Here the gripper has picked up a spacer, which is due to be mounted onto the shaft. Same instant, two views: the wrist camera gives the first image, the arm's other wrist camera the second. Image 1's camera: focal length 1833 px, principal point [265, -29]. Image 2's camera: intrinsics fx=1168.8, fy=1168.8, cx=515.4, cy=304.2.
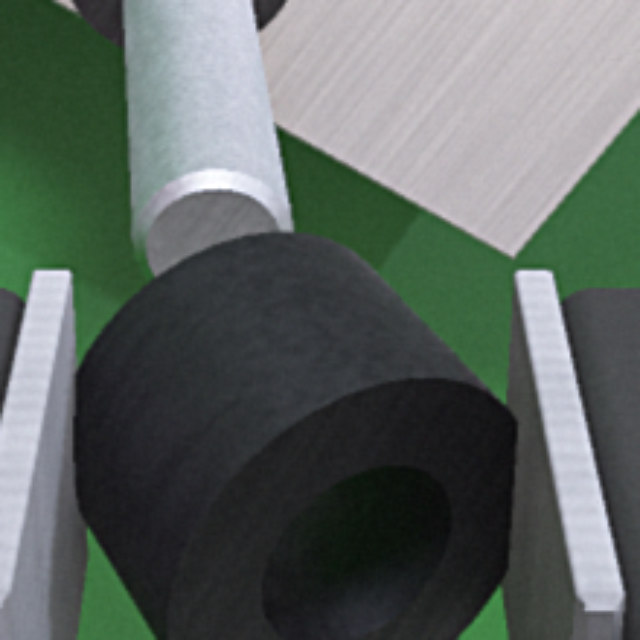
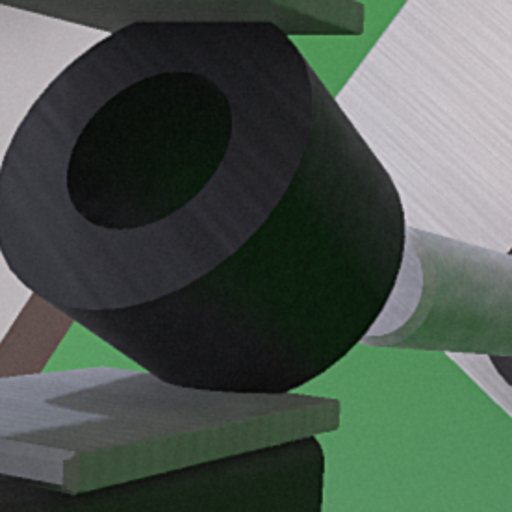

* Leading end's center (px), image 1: [231, 392]
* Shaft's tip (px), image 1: [214, 246]
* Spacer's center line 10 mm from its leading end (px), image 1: [315, 501]
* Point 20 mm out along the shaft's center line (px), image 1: [237, 452]
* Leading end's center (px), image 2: [265, 263]
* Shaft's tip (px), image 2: [374, 282]
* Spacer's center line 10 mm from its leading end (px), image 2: [189, 188]
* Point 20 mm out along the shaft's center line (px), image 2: [227, 256]
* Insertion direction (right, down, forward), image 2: [0.37, 0.07, 0.92]
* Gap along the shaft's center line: 0.0152 m
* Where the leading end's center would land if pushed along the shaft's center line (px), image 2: [371, 282]
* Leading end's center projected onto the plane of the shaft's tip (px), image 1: [214, 243]
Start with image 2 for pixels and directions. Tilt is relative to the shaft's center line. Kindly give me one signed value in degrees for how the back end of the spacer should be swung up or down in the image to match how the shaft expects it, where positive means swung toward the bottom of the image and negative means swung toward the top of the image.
+22°
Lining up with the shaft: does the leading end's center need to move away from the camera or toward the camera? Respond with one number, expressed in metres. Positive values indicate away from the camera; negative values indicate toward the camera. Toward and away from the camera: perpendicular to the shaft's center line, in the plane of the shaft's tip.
-0.0003
